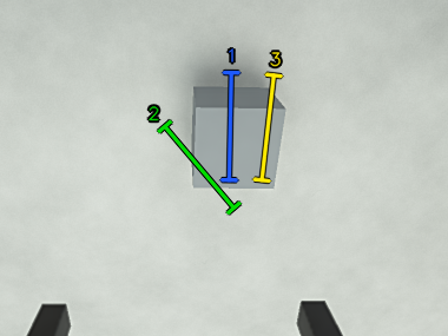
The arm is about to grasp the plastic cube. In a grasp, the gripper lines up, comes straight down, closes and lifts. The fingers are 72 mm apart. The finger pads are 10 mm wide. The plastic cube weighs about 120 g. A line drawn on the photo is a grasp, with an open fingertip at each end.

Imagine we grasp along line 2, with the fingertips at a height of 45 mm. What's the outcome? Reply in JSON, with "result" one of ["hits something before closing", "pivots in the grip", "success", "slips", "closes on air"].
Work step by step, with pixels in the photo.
Open fingertips: (164, 126) and (233, 207)
Way in: clear.
The fingers overlap it by 6 mm from their tips.
They meet a corner or a slope.
That's too steep for friction to hold.
Answer: {"result": "slips"}
